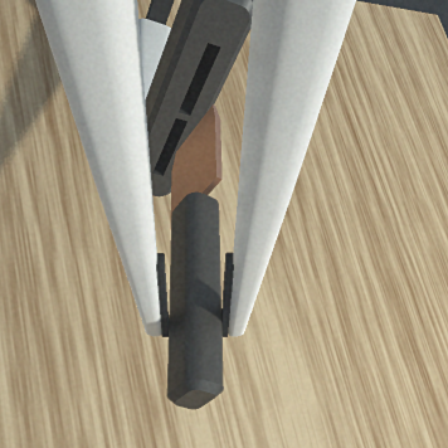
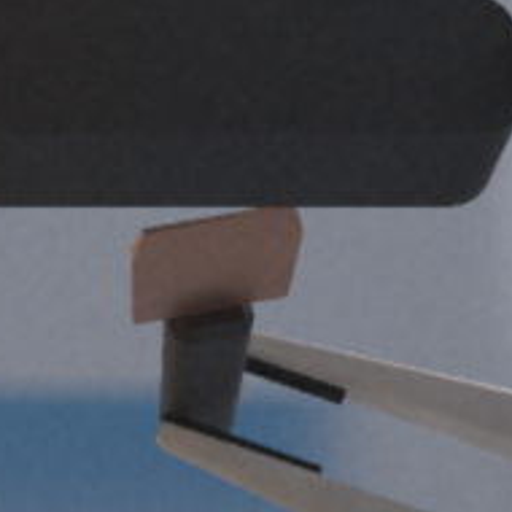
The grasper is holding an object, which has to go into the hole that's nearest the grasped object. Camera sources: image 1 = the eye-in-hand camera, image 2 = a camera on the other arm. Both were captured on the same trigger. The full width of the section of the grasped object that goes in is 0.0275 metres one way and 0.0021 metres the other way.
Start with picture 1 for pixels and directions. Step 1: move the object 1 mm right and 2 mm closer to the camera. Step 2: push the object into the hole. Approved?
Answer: No. Roll the object 11° counterclockwise, as seen from its tail end. Then make that move, and guide it straight in.

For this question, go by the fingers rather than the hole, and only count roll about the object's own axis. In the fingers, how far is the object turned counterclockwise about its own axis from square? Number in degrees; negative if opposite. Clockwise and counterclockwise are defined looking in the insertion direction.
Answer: -32
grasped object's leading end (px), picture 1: (195, 130)
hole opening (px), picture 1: (198, 81)
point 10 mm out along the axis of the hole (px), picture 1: (198, 100)
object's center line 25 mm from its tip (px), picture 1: (195, 184)
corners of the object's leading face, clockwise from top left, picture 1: (212, 104), (215, 105), (178, 153), (176, 152)
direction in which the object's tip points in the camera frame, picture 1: [0.02, -0.86, 0.51]
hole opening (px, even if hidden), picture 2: (244, 139)
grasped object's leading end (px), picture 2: (219, 217)
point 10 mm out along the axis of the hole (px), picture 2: (239, 174)
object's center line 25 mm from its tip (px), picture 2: (212, 284)
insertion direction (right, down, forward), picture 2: [0.00, -0.49, -0.87]
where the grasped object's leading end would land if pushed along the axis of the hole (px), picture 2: (229, 143)
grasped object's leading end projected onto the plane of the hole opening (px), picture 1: (195, 85)
